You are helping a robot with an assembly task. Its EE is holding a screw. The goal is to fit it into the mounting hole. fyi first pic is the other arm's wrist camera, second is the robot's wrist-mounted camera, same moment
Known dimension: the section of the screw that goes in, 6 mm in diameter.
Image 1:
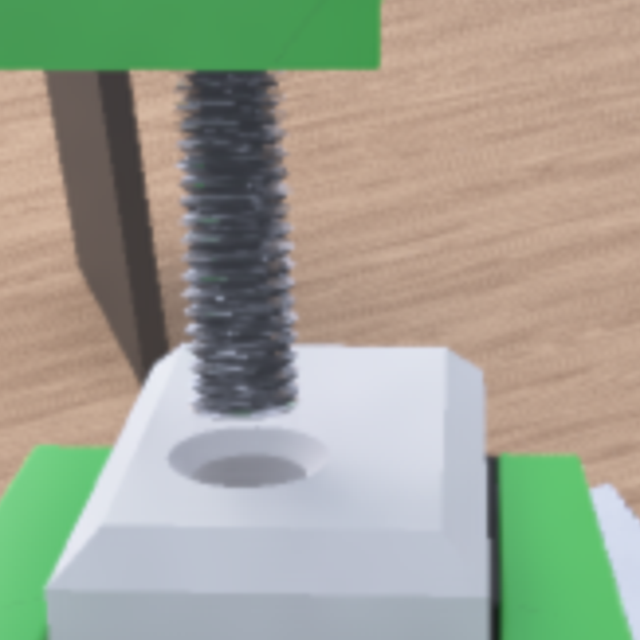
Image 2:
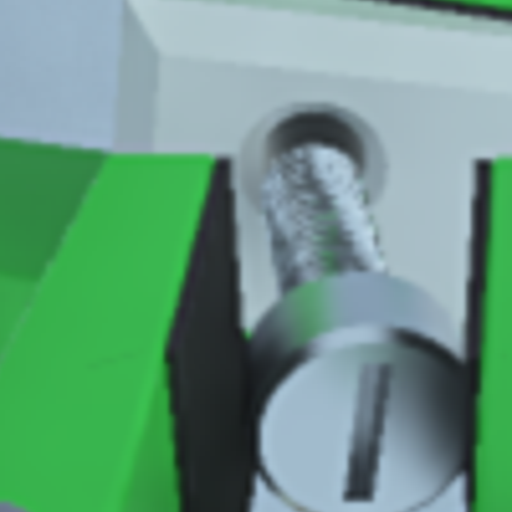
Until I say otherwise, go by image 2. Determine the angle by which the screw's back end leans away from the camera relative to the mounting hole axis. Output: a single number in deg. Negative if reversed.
-1
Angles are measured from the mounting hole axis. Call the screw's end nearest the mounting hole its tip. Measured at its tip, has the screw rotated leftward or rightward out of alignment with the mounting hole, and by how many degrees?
Leftward, 7°
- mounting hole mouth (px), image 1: [248, 455]
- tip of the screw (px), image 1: [245, 408]
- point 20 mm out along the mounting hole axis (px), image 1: [236, 85]
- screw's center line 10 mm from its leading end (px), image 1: [236, 221]
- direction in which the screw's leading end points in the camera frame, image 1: [0.01, 0.96, 0.29]
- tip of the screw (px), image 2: [311, 190]
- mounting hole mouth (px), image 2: [313, 168]
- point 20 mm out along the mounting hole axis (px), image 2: [303, 353]
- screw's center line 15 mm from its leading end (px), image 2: [342, 323]
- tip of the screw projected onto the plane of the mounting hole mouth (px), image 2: [312, 167]
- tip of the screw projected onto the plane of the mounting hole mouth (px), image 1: [247, 455]
